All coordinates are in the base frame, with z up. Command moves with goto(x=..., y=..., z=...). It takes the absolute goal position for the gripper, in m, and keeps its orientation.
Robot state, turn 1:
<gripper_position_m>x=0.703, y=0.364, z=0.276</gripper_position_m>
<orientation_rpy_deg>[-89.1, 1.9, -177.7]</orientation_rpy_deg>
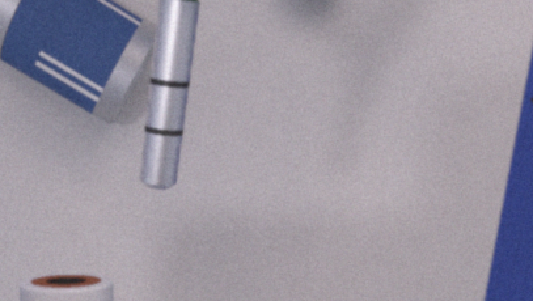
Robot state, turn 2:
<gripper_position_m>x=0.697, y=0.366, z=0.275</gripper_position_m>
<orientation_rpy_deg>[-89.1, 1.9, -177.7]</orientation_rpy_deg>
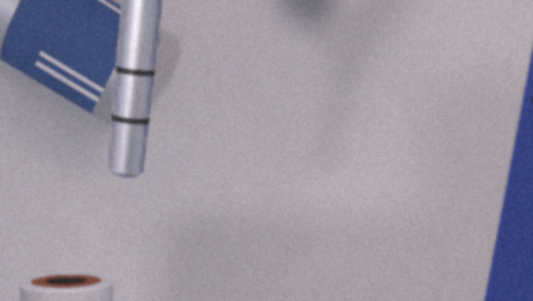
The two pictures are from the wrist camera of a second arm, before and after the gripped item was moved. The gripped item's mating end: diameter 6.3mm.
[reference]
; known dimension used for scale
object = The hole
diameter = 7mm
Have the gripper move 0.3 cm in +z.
goto(x=0.697, y=0.366, z=0.278)
